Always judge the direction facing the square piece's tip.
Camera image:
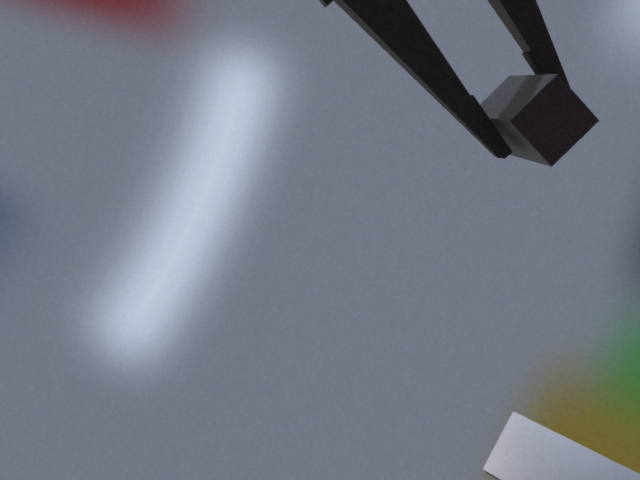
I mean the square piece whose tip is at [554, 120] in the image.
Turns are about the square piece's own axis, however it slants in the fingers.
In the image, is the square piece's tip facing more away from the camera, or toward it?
toward

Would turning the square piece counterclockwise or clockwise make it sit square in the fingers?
clockwise

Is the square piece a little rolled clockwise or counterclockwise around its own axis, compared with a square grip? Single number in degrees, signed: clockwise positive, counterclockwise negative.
-8
